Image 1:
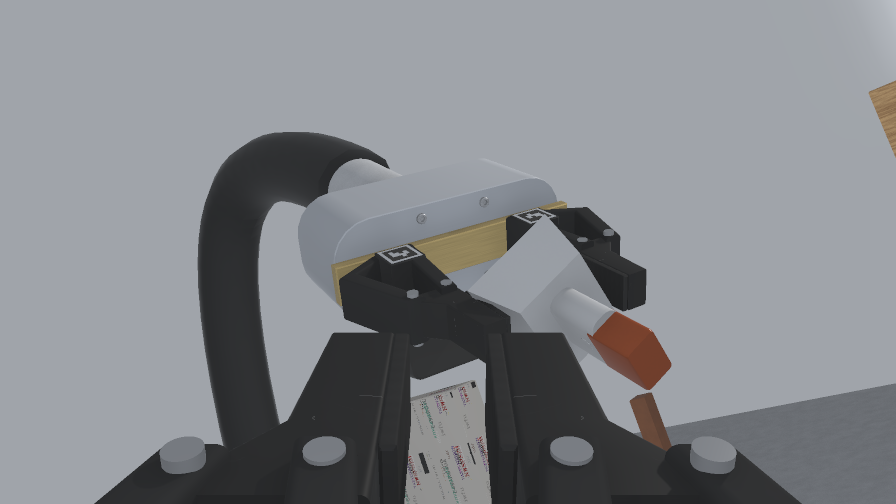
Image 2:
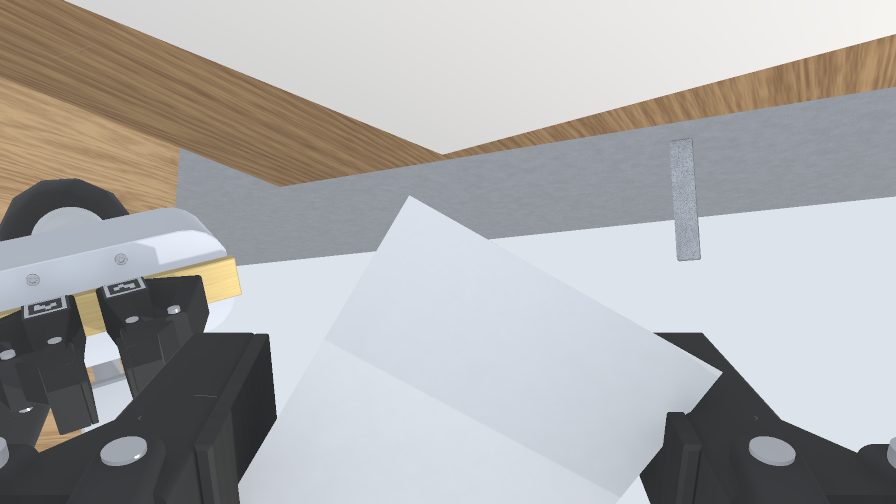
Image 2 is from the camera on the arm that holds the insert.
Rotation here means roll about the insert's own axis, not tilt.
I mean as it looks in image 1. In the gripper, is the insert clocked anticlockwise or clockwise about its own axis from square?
Anticlockwise
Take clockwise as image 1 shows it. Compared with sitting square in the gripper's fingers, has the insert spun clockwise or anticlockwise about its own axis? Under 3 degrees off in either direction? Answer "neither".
Anticlockwise
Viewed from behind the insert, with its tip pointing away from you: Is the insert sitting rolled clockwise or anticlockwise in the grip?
Clockwise
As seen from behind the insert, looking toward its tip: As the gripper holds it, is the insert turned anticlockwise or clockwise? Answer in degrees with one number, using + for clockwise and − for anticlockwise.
+31
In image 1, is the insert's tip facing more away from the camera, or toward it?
Toward
